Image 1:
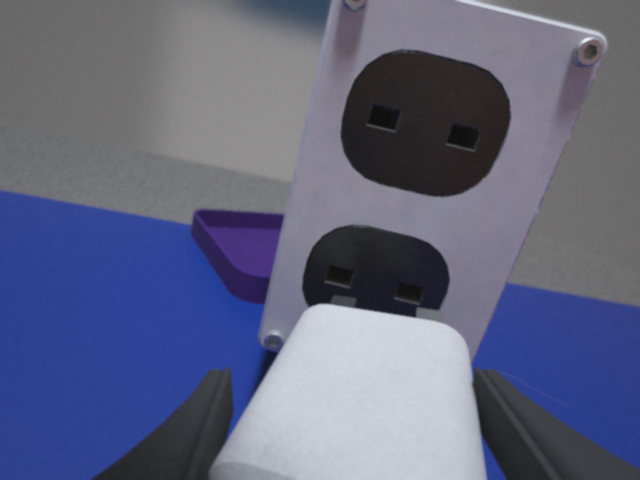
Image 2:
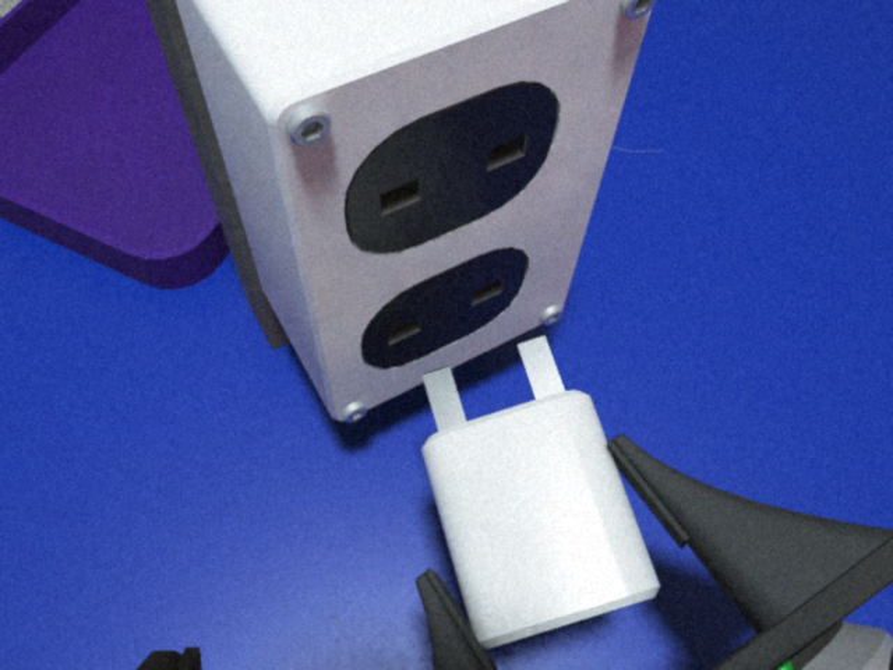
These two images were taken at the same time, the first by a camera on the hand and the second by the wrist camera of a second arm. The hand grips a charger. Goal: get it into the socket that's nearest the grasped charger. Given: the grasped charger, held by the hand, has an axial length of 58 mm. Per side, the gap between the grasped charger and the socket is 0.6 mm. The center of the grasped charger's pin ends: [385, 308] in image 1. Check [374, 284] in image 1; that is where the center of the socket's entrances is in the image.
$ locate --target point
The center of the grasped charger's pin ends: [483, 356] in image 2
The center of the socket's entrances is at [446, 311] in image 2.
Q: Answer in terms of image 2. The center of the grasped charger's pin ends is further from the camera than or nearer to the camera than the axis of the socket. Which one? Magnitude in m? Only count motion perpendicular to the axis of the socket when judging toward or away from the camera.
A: 0.000 m
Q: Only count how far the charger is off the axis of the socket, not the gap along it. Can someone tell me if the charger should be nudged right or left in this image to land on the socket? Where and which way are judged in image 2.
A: It should be nudged left.
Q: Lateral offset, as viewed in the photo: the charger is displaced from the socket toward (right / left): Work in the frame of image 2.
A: Right
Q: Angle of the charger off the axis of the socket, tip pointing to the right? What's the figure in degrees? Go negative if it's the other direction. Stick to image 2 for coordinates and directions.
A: 15
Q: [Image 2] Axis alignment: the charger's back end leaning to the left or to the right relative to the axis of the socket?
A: Left
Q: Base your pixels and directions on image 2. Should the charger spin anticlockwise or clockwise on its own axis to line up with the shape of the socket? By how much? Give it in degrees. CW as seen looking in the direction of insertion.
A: Clockwise, 13°
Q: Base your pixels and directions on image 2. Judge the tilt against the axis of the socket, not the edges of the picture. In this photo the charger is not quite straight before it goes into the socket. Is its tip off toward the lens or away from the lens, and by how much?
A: Toward the lens, 2°
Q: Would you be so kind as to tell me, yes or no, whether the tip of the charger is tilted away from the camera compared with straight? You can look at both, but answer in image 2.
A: No
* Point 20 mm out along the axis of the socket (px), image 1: [383, 318]
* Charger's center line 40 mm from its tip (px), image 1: [358, 432]
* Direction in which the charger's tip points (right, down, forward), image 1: [0.30, -0.33, 0.89]
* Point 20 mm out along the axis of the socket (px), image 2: [492, 380]
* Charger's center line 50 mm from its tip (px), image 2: [556, 581]
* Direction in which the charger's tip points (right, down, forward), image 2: [-0.28, -0.89, 0.36]
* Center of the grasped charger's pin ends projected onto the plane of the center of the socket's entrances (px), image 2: [452, 308]
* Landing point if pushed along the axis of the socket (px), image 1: [379, 285]
